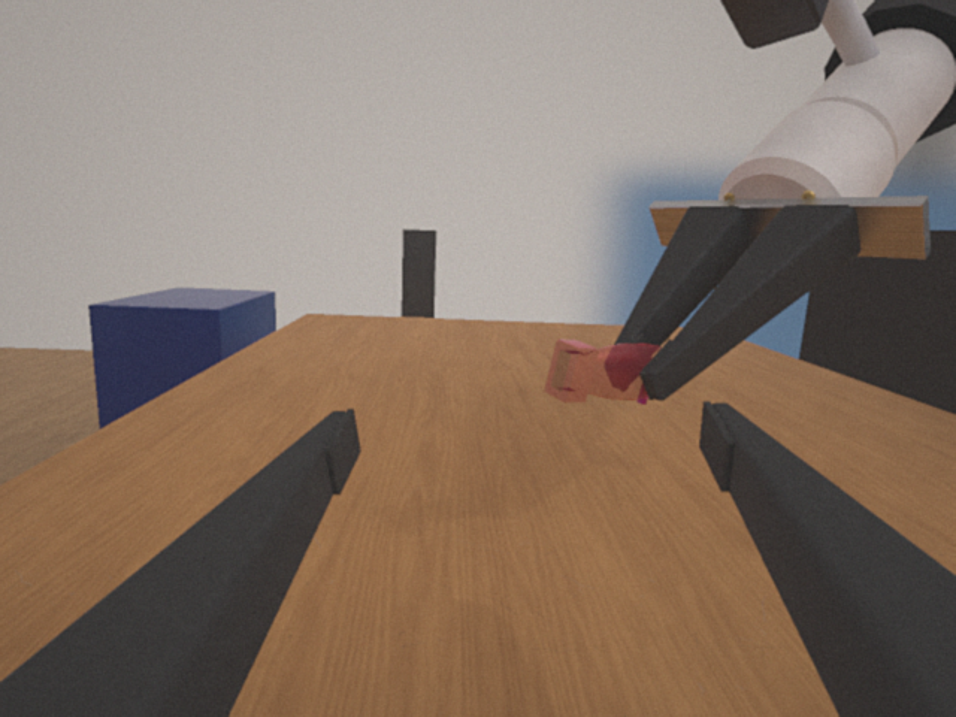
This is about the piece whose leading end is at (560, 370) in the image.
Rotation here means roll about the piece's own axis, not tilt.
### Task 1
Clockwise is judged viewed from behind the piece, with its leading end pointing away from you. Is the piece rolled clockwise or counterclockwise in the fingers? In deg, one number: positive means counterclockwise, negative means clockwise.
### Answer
7
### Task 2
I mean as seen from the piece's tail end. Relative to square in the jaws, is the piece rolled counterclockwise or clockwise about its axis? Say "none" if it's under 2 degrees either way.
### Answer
Counterclockwise
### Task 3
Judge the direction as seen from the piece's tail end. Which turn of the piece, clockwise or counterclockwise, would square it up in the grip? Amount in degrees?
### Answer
Clockwise, 7 degrees
